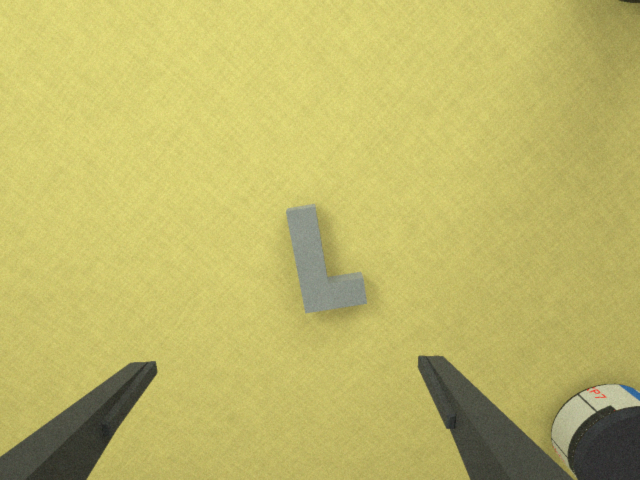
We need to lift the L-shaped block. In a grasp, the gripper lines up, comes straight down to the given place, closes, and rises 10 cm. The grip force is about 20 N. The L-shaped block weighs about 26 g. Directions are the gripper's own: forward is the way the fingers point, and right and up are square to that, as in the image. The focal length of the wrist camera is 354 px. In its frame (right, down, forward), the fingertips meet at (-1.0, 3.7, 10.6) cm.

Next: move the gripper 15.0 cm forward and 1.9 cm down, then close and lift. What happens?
It's held firmly, and lifts cleanly.
